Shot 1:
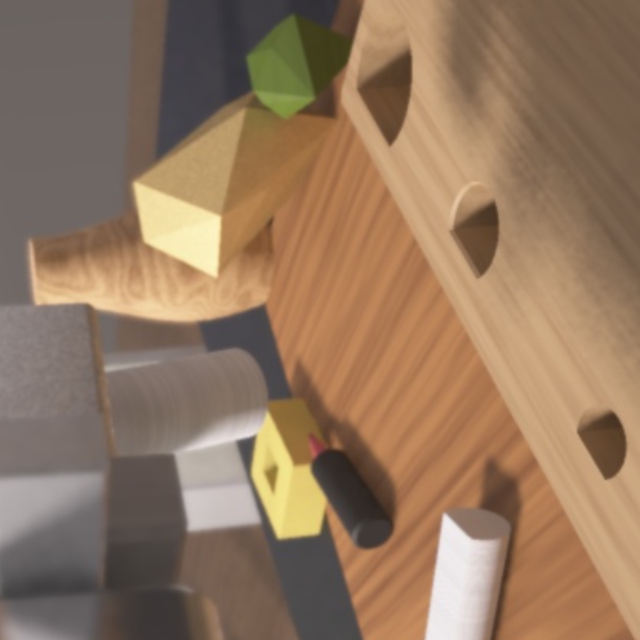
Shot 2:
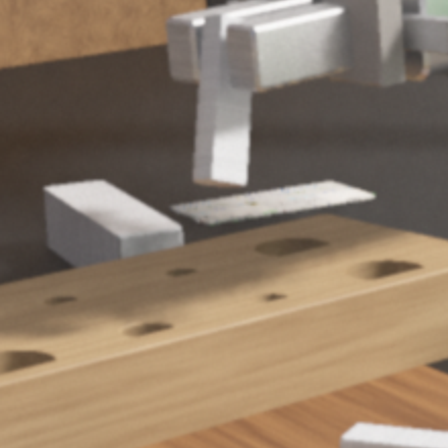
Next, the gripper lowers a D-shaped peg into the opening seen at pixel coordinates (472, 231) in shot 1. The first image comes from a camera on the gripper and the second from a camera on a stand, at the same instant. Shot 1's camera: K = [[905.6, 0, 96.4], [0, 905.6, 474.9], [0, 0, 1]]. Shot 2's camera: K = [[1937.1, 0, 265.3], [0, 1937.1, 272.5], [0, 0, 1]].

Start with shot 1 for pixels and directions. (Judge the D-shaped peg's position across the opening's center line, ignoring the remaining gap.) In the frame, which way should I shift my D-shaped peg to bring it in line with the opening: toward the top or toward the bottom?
top

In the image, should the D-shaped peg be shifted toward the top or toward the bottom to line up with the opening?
Toward the top

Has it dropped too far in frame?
Yes

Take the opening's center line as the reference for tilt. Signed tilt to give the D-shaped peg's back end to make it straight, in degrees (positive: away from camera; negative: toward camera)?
+20°

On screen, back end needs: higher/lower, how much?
Higher, 4°

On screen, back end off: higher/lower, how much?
Lower, 4°

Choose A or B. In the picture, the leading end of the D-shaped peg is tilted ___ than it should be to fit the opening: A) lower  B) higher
B
